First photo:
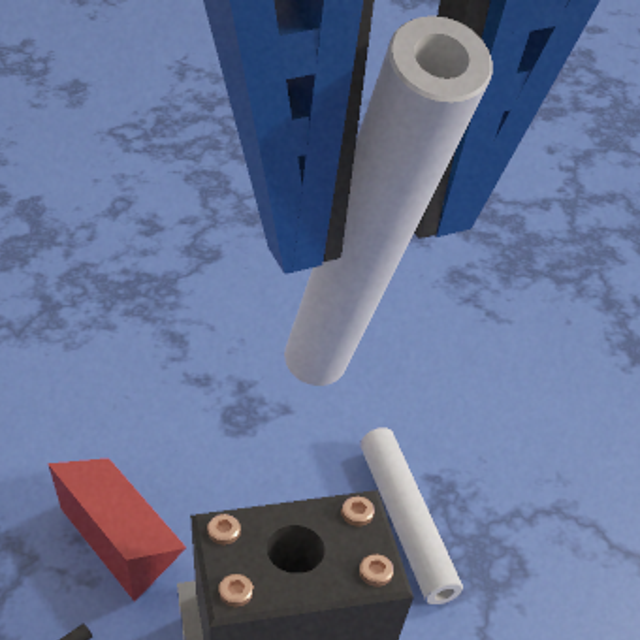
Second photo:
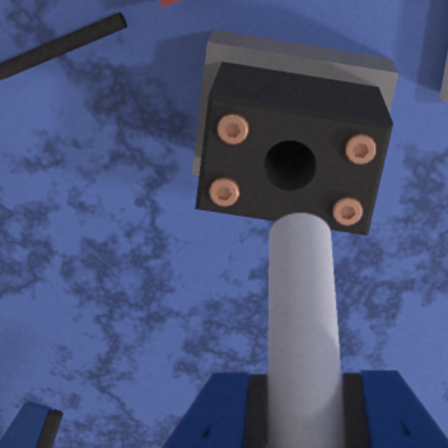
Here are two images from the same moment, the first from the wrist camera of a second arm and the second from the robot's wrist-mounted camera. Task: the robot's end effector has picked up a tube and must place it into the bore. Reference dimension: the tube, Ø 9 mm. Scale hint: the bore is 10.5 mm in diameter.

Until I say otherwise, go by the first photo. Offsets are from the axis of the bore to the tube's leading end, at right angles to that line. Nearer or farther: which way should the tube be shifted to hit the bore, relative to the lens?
Nearer

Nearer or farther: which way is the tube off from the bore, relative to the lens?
Farther

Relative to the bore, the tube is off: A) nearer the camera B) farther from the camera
B

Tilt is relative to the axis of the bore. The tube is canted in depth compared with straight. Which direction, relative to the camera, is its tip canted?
Away from the camera

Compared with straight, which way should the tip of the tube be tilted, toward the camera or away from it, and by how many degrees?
Toward the camera, 16.0°

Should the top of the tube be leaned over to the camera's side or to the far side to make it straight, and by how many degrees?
To the far side, 16.0 degrees.

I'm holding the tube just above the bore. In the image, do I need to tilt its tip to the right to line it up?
Yes
